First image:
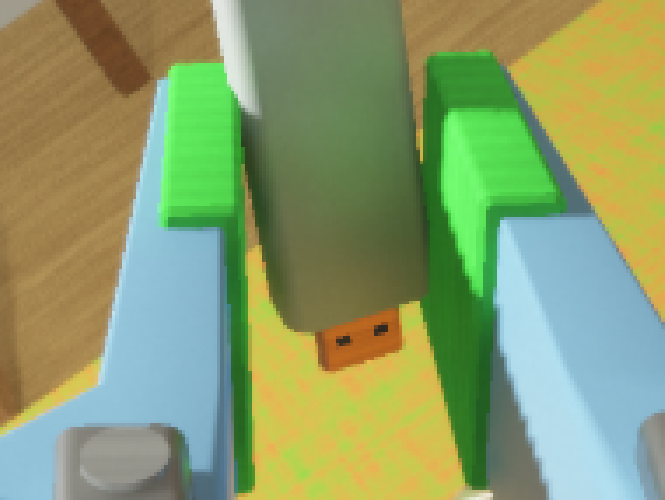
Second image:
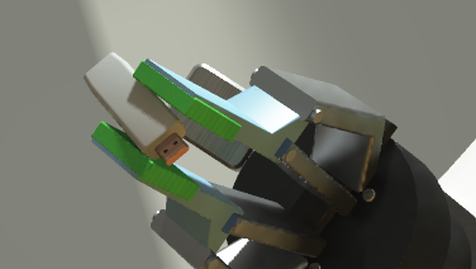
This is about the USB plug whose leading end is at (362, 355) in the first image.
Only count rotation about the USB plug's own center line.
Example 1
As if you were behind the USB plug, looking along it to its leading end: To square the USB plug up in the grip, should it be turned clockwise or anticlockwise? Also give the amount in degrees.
Clockwise, 15 deg
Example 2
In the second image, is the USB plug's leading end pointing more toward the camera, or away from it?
Toward
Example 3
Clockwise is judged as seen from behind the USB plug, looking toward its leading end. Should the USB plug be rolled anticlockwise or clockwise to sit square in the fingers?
Clockwise
